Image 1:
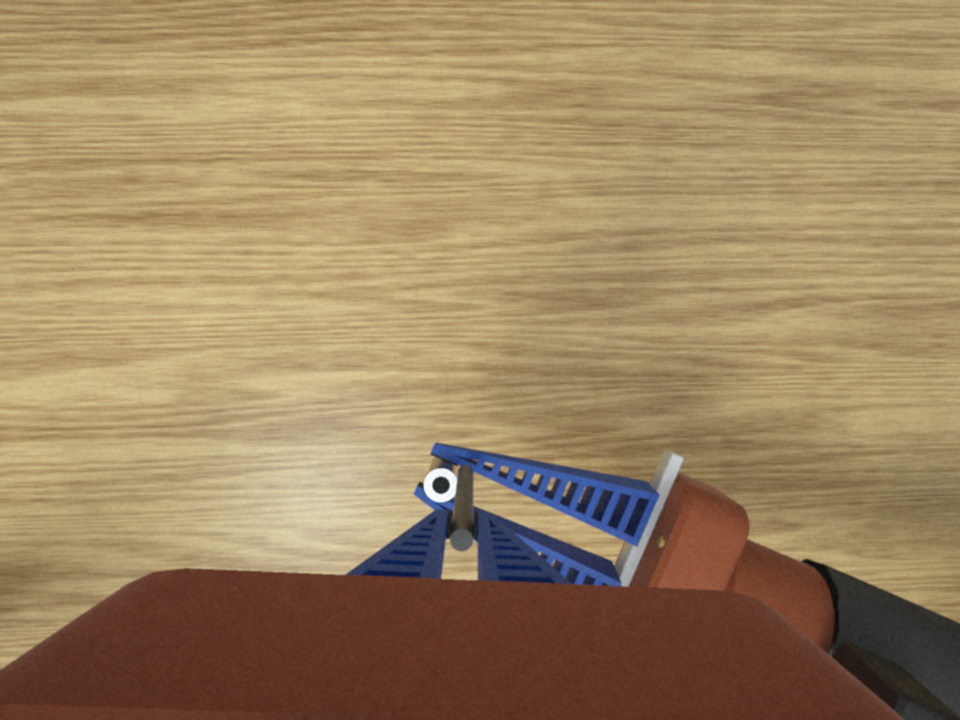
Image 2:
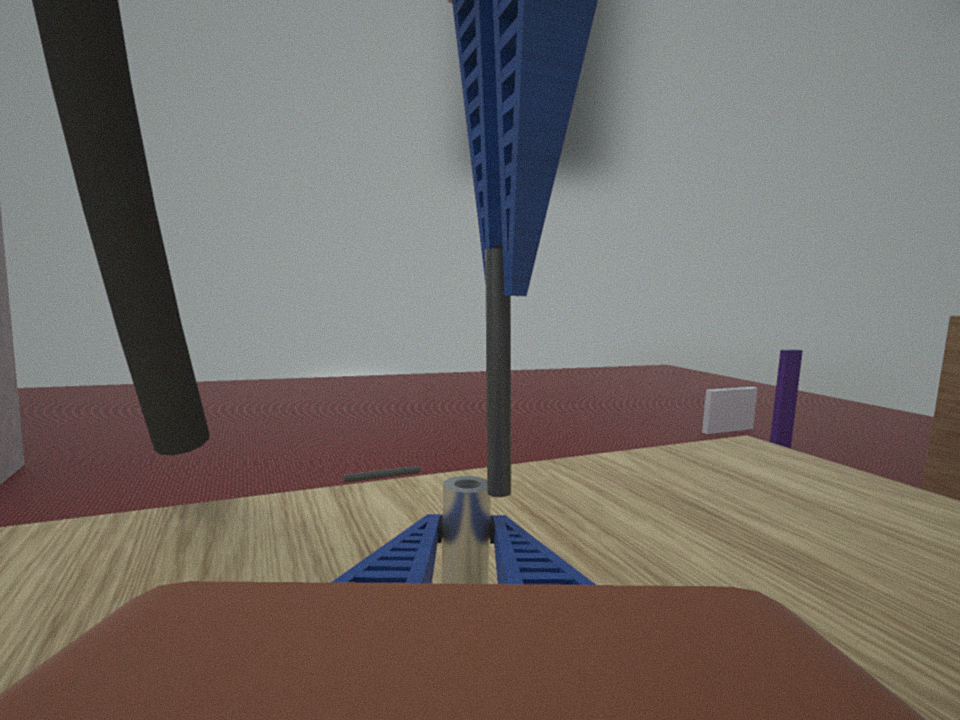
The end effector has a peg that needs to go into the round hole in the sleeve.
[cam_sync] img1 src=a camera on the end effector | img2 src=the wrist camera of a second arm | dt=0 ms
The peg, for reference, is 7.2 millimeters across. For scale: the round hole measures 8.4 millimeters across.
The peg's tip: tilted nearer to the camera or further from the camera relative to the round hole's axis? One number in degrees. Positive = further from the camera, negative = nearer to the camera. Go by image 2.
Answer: 1

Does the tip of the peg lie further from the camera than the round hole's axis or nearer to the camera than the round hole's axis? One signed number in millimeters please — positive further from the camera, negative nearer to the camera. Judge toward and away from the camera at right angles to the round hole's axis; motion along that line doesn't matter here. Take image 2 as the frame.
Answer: -7.7

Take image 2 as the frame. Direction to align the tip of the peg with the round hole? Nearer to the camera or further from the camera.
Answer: further

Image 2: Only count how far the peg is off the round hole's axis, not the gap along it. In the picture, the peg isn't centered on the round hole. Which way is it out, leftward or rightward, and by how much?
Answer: Rightward, 9.9 mm

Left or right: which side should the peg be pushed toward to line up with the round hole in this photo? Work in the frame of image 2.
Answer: left

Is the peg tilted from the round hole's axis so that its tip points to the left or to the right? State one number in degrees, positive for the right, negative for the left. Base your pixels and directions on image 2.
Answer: 2

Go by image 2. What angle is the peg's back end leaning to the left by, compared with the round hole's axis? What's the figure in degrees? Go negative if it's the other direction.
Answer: 2

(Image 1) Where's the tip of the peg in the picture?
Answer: [465, 472]

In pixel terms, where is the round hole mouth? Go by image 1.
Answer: [441, 485]

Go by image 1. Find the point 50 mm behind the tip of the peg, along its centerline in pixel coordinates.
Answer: [463, 514]

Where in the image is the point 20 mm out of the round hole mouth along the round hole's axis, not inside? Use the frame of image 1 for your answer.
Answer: [438, 499]

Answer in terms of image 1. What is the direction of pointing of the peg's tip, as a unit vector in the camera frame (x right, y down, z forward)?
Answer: [-0.03, -0.09, 1.00]

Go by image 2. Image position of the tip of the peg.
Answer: [499, 492]

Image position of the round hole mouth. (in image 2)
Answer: [467, 483]

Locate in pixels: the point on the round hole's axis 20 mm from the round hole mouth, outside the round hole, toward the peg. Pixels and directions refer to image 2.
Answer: [468, 421]

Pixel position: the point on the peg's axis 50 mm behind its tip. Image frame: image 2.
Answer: [498, 325]

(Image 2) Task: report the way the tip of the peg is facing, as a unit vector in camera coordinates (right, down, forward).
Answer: [0.01, 0.99, 0.13]

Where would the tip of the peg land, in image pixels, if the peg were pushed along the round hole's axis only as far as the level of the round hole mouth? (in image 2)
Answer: [499, 493]

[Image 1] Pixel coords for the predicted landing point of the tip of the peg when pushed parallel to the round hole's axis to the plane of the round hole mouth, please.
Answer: [465, 472]
